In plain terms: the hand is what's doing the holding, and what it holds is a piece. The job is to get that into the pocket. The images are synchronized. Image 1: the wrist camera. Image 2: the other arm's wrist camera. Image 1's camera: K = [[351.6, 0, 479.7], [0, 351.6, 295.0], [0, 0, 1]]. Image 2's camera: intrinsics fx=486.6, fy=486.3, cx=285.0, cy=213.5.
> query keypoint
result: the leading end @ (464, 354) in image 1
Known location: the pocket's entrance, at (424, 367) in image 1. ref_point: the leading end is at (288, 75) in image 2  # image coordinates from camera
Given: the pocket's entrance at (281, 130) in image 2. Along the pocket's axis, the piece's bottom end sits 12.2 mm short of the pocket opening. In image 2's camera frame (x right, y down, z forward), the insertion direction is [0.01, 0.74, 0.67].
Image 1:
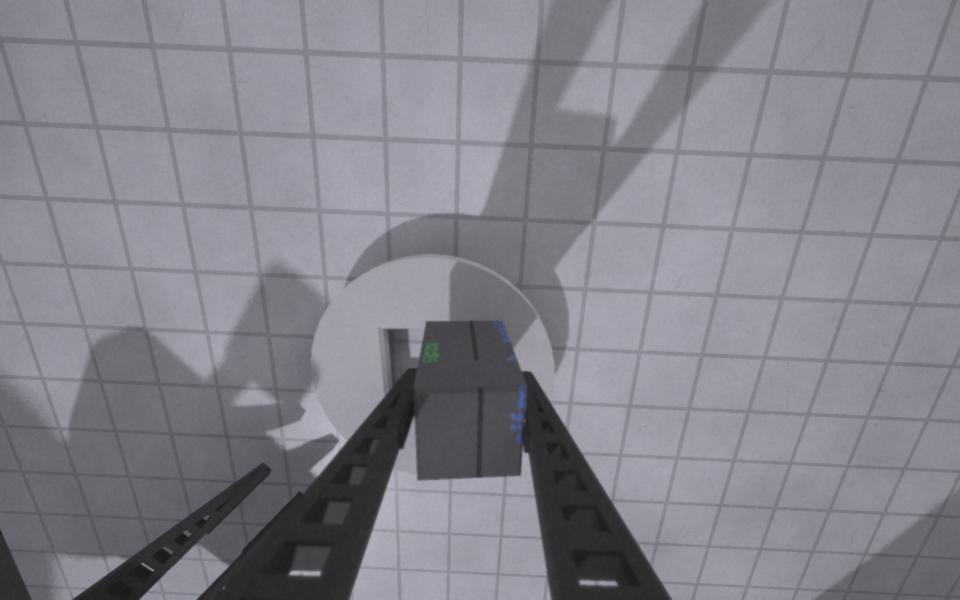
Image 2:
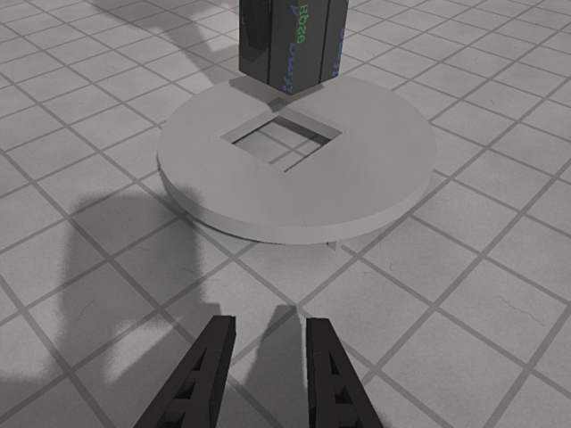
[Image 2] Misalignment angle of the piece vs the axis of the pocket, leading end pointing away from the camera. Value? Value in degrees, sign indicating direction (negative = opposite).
-3.3

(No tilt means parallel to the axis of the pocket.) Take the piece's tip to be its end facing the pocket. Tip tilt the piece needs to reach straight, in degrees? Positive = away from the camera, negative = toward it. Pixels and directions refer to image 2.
+3.3°

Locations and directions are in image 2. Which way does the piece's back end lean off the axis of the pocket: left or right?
Right

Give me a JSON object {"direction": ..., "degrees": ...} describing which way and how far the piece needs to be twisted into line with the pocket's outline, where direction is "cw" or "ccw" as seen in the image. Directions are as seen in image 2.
{"direction": "ccw", "degrees": 1.7}

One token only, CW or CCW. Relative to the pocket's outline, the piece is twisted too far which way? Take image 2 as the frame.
CW

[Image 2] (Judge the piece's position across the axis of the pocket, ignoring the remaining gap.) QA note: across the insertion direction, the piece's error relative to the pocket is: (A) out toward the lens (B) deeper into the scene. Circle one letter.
B

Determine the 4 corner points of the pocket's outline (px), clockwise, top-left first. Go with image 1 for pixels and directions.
(381, 330), (463, 330), (465, 401), (388, 401)

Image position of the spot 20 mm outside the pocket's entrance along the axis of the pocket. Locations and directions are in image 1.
(415, 393)

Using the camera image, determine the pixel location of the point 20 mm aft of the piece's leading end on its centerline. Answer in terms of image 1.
(466, 382)

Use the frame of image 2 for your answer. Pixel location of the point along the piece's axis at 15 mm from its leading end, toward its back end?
(291, 37)

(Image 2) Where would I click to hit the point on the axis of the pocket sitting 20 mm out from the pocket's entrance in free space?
(280, 82)

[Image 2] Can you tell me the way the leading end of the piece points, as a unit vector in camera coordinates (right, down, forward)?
[-0.07, 0.77, 0.63]

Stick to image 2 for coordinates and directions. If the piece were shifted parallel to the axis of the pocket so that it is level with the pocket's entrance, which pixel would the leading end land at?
(288, 102)

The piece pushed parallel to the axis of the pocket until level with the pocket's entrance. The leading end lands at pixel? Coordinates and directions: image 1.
(466, 341)
